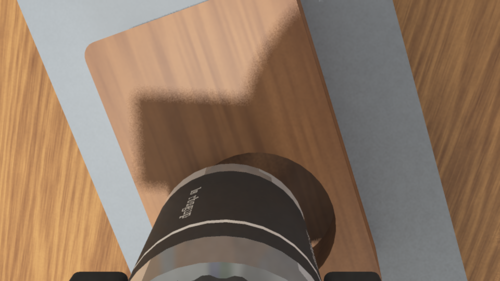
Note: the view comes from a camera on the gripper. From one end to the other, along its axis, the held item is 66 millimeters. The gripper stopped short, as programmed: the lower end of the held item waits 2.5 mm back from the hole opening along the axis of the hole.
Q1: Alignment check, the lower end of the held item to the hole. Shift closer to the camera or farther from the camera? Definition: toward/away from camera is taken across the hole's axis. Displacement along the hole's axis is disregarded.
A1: Closer
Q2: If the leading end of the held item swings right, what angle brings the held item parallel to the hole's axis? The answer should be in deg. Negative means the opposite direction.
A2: +7.3
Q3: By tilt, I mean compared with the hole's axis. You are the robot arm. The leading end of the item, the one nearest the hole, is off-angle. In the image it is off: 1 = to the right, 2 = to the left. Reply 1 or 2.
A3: 2
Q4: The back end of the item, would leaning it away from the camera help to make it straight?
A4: Yes
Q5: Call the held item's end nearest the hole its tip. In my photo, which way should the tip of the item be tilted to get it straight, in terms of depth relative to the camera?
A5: Toward the camera
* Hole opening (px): (259, 224)
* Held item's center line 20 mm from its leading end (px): (228, 270)
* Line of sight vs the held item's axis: 23.6°
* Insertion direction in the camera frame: [0.14, -0.26, 0.96]
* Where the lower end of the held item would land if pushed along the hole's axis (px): (233, 227)
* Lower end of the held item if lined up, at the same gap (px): (258, 228)
